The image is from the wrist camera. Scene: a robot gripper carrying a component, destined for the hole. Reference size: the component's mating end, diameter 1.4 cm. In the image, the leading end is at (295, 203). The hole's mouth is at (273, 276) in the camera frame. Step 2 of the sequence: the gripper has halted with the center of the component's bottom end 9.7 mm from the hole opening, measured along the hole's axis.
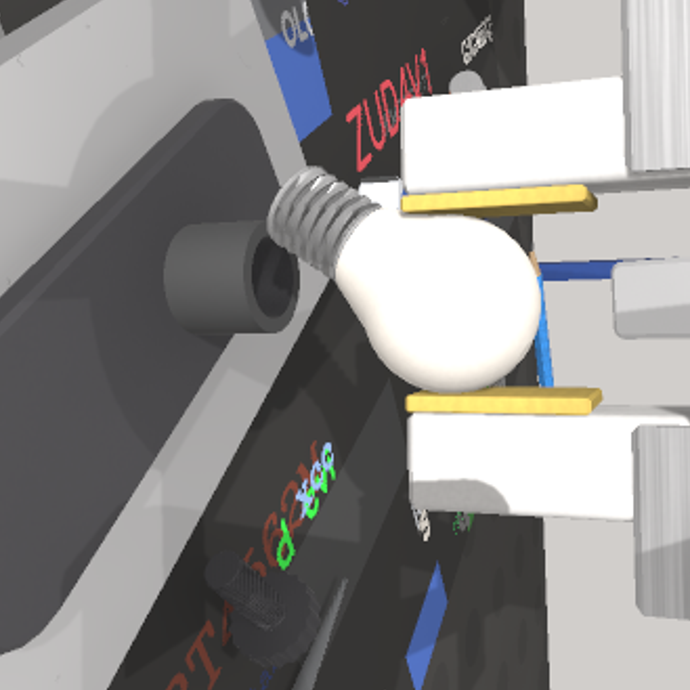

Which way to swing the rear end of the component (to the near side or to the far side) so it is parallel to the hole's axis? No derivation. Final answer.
far side

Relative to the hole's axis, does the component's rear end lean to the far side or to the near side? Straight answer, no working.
near side

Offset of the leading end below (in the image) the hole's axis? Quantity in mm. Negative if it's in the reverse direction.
-11.7

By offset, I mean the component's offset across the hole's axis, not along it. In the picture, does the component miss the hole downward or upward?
It misses upward in the picture.

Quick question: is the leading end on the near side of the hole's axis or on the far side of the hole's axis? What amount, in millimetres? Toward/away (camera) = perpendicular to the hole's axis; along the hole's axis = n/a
near side, 9.1 mm

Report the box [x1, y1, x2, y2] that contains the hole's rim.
[251, 234, 293, 318]

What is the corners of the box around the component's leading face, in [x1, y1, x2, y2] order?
[265, 165, 323, 240]

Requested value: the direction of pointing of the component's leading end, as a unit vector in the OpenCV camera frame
[-0.80, -0.52, 0.29]

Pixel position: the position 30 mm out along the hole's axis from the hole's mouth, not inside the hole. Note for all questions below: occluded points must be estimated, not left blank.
(440, 270)

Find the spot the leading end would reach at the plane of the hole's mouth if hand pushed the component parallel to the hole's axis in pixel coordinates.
(240, 207)
